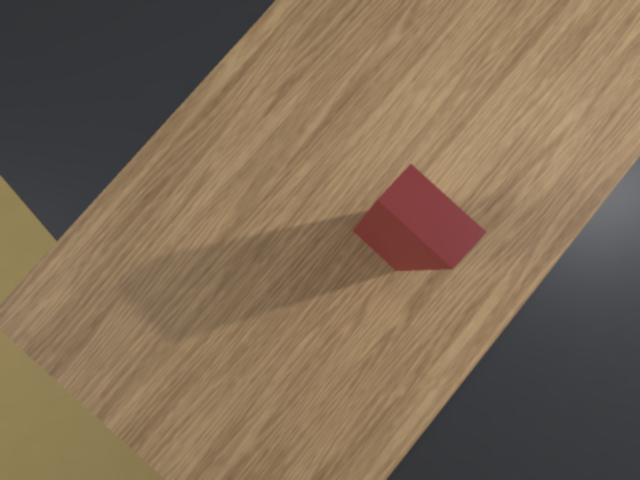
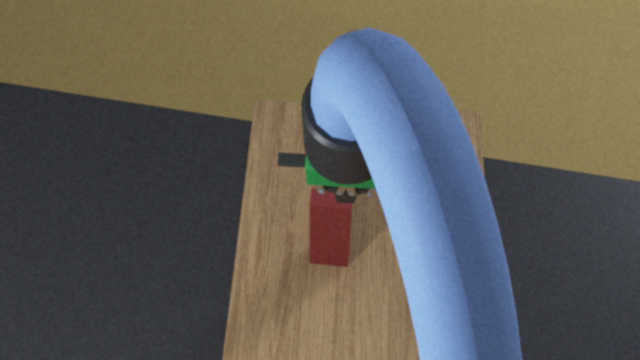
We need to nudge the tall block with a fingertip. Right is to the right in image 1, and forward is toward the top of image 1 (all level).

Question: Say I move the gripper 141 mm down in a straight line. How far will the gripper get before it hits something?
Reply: All the way
